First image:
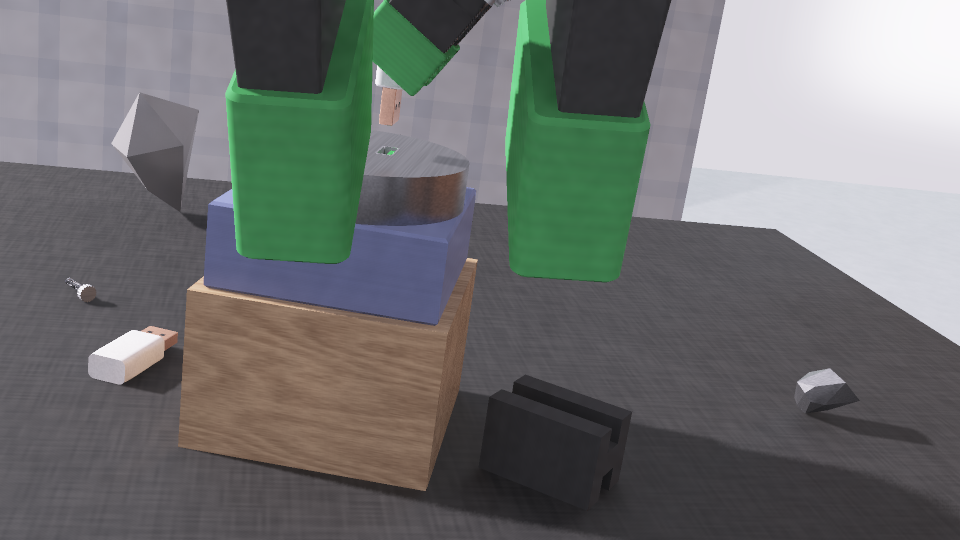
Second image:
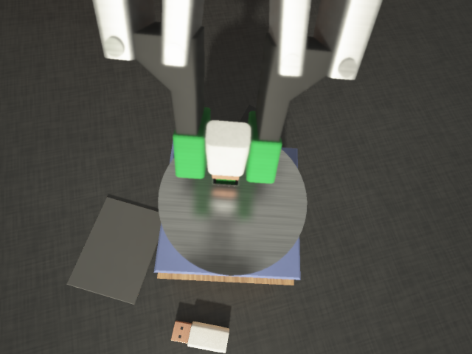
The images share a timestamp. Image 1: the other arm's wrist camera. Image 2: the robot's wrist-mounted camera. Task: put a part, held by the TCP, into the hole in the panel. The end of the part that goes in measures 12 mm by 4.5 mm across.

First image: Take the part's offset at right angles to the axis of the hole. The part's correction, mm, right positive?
1 mm
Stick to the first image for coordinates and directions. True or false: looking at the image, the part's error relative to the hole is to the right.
False
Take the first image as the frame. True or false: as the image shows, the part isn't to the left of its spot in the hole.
False
